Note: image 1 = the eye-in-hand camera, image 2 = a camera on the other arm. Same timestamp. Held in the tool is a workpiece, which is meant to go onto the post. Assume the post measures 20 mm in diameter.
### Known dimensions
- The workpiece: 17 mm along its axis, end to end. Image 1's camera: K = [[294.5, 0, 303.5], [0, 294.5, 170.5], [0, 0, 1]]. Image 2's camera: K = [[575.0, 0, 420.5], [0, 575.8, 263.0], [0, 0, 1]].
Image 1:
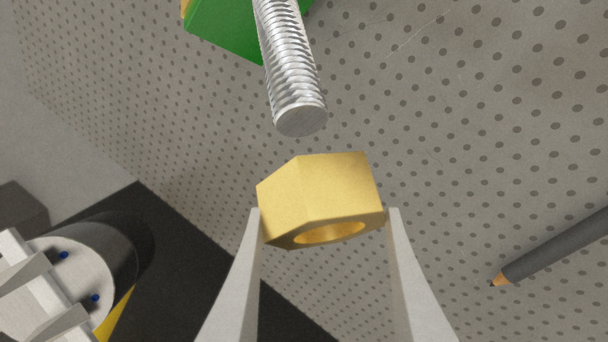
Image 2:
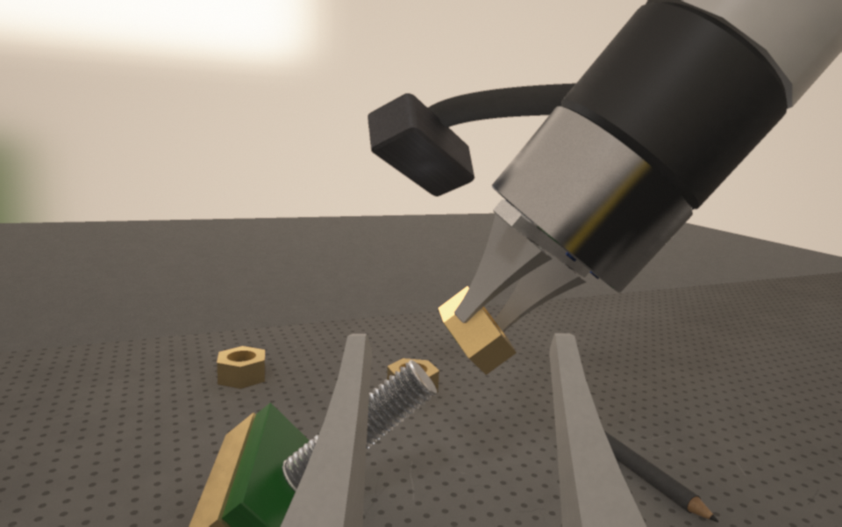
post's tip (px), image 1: x=302, y=122
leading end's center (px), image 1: x=316, y=178
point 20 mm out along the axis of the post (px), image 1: x=313, y=173
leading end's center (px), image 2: x=461, y=341
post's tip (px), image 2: x=424, y=376
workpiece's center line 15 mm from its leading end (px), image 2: x=488, y=321
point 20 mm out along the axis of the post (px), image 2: x=458, y=349
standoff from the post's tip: 23 mm
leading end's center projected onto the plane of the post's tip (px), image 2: x=421, y=372
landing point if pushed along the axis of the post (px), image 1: x=302, y=118
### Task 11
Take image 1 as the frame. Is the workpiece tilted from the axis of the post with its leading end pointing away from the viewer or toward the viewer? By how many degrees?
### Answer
toward, 2°
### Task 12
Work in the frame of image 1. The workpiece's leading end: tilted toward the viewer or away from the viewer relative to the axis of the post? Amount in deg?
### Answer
toward, 2°
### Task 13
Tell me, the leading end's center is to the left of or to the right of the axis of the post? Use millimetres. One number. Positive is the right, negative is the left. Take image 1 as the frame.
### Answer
1
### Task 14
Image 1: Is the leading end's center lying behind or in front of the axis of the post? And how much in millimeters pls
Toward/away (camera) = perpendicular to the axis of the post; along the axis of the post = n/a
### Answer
in front, 2 mm
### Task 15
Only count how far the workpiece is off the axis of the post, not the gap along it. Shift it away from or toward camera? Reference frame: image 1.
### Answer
Away
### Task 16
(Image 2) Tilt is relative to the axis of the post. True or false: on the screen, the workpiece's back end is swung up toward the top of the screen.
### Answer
False
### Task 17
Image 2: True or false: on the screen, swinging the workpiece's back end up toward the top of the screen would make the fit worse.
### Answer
False
